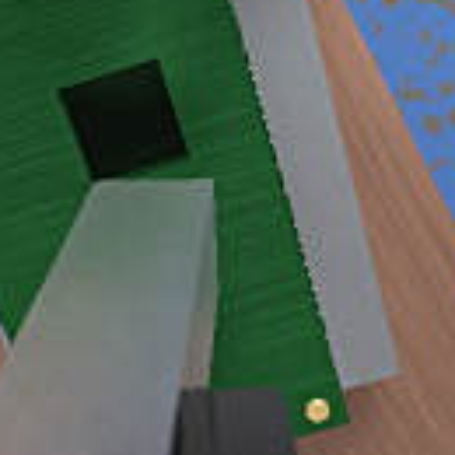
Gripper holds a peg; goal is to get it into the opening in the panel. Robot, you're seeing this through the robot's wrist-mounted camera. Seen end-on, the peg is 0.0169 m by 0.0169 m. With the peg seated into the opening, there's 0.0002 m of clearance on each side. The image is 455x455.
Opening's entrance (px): (125, 126)
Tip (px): (158, 237)
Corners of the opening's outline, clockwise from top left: (56, 90), (157, 57), (191, 160), (94, 190)
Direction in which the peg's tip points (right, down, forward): [0.00, -0.50, 0.86]
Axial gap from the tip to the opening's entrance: 30.1 mm
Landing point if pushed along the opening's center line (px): (161, 173)
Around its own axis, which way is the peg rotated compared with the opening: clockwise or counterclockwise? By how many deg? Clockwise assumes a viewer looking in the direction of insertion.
15° clockwise
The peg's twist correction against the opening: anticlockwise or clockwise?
The twist correction is anticlockwise.
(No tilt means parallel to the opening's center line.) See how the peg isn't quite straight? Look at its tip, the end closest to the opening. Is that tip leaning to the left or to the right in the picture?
Right
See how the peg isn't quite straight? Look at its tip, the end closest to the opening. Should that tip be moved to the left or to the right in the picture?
Left
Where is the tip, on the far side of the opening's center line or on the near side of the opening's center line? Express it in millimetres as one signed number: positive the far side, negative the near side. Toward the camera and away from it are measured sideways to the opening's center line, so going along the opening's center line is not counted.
7.2
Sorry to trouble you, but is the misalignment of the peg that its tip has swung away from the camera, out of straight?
Yes
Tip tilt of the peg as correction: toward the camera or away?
As correction, the tip should be tilted 2° toward the camera.
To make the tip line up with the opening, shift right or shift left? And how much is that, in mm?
6.6 mm left
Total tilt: 5°
